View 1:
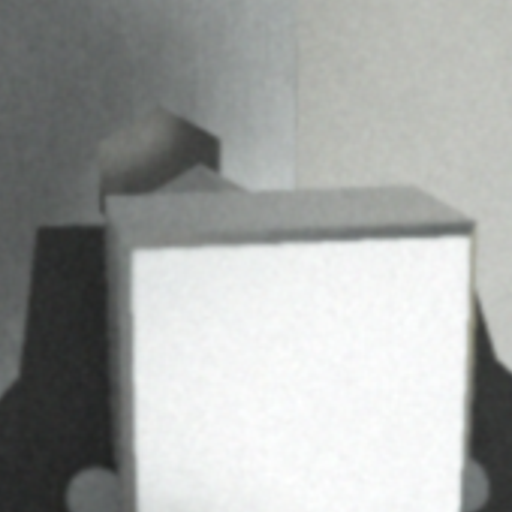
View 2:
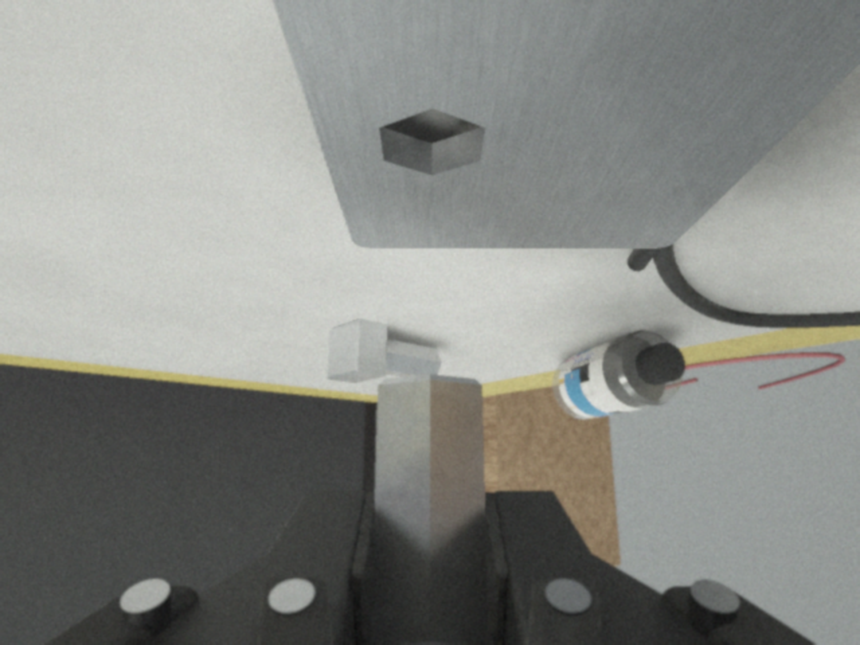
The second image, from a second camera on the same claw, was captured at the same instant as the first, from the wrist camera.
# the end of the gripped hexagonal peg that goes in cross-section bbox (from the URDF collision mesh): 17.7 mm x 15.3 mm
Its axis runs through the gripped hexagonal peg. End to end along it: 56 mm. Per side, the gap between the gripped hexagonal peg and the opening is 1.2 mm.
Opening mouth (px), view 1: [160, 176]
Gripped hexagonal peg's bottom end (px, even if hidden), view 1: [199, 240]
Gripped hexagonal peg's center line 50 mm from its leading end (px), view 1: [283, 378]
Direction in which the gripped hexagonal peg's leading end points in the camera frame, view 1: [0.00, -0.23, 0.97]
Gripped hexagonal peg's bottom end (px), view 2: [430, 382]
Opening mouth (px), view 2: [432, 145]
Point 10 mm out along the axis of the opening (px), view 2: [432, 196]
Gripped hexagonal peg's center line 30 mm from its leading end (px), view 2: [429, 594]
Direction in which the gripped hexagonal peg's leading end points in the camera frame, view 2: [0.00, -0.96, 0.27]
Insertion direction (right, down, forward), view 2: [0.00, -0.96, 0.27]
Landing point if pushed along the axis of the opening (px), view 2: [430, 143]
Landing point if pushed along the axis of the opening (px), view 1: [162, 180]

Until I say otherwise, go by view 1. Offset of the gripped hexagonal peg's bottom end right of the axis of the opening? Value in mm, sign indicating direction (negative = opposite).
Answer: 0.4
